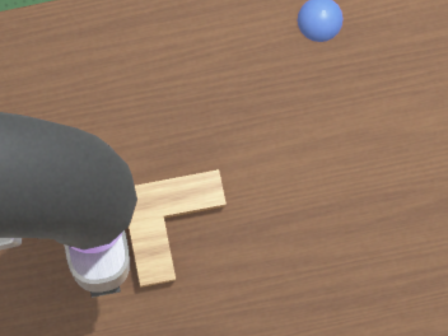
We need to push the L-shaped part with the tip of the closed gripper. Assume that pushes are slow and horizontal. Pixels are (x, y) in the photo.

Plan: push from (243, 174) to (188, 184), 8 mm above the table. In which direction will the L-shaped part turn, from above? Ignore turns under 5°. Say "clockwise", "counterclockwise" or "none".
counterclockwise
